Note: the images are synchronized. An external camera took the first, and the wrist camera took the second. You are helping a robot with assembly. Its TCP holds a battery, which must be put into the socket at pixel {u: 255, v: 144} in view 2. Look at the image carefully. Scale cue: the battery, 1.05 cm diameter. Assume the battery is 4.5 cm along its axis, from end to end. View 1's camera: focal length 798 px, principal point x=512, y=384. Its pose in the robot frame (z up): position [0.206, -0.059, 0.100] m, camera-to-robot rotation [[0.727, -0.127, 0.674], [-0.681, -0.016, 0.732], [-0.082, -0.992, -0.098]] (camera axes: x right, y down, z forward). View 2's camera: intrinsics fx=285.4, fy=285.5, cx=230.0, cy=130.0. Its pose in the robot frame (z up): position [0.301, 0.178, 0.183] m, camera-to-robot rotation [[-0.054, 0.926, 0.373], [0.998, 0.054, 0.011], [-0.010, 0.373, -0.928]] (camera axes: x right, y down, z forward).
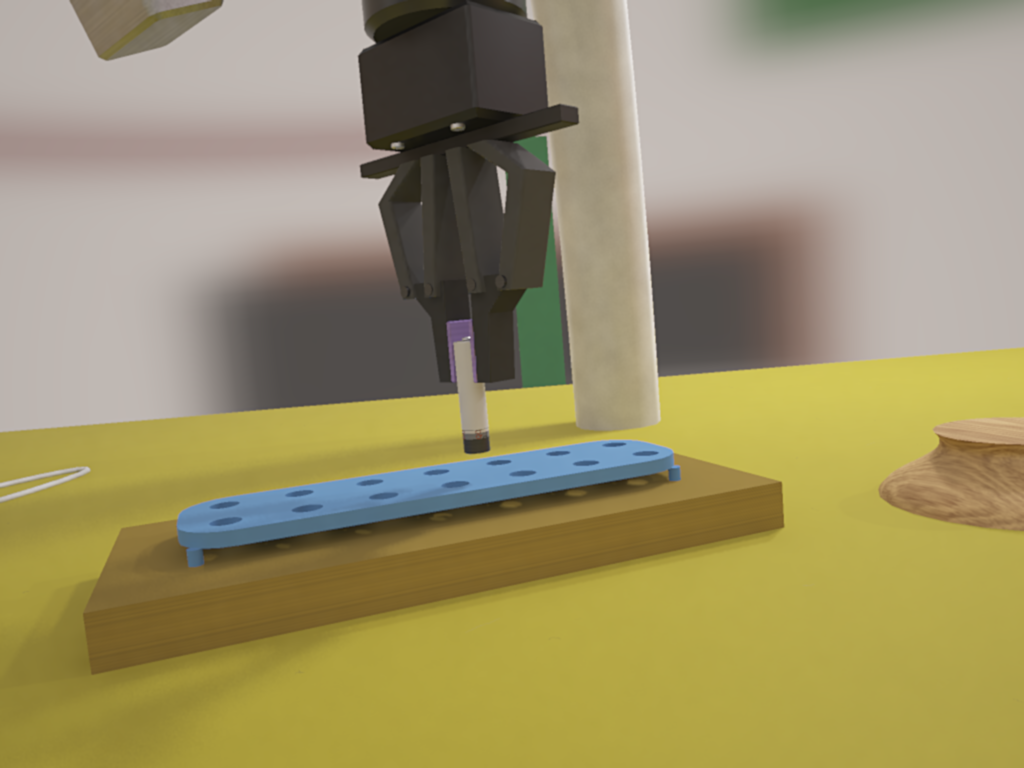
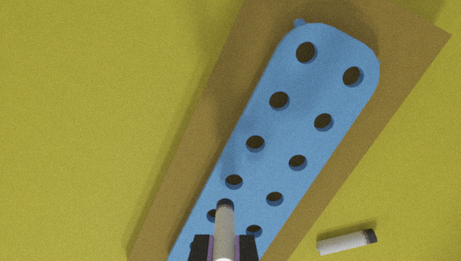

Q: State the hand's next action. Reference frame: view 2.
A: Move the battery 19.1 mm to the right and 33.2 mm nearer to the camera. Then guide it straight in.
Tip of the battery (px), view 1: x=477, y=451
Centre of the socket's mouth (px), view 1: x=383, y=495
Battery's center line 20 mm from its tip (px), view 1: x=472, y=401
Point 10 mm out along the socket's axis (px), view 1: x=381, y=470
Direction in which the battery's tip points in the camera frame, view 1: [0.09, 0.99, 0.09]
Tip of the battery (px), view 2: x=225, y=205
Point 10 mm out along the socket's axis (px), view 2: x=256, y=151
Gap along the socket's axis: 11.6 mm
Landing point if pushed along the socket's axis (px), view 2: x=225, y=193
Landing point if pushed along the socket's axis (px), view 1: x=479, y=480
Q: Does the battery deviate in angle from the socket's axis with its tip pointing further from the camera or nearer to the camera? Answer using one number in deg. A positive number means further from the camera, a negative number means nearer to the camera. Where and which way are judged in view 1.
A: 0
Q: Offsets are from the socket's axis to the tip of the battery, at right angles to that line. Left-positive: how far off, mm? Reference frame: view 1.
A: -37.4 mm
